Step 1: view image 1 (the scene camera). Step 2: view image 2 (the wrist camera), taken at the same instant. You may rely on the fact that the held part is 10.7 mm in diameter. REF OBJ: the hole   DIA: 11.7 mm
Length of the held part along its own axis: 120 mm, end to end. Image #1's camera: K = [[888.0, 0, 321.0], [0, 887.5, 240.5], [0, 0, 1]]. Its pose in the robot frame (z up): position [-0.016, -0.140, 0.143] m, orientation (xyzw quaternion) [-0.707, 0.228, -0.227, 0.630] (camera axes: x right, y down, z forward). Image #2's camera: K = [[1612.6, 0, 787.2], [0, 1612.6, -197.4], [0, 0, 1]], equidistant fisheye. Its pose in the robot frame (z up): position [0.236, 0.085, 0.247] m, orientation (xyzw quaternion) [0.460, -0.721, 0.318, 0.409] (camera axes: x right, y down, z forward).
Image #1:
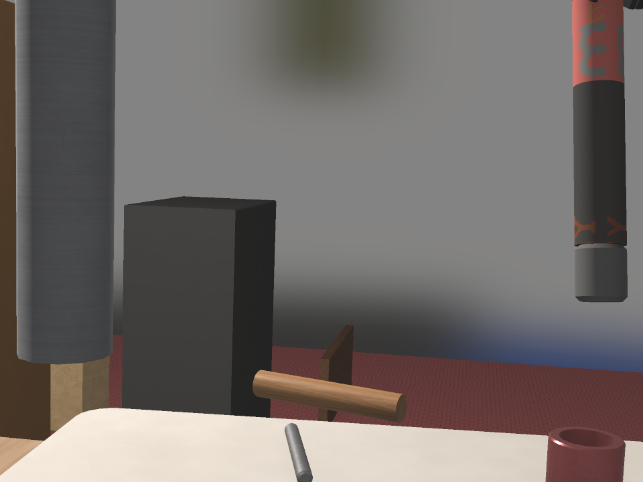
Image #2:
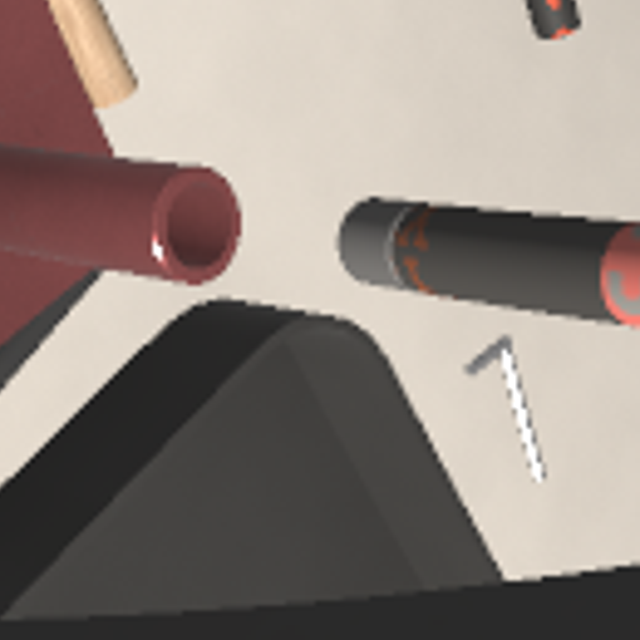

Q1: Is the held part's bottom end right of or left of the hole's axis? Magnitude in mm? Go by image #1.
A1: Right, 1.1 mm
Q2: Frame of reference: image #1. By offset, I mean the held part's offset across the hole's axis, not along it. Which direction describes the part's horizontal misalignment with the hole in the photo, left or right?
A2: Right
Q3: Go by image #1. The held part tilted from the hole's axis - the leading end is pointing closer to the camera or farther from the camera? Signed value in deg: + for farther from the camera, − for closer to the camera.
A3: -11
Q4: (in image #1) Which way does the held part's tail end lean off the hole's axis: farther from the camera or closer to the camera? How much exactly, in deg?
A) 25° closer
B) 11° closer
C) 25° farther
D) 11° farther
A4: D
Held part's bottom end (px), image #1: (601, 301)
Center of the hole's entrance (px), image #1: (586, 437)
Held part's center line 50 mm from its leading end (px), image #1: (598, 70)
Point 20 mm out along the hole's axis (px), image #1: (592, 346)
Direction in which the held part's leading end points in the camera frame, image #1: [-0.02, 0.99, -0.10]
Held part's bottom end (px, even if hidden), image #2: (368, 240)
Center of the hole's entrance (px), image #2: (199, 225)
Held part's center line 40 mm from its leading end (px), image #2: (595, 269)
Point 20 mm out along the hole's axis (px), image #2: (304, 239)
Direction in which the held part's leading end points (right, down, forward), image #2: [-0.77, 0.12, 0.63]
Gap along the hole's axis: 30.0 mm
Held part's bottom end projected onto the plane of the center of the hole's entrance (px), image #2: (205, 220)
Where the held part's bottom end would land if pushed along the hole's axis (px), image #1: (591, 439)
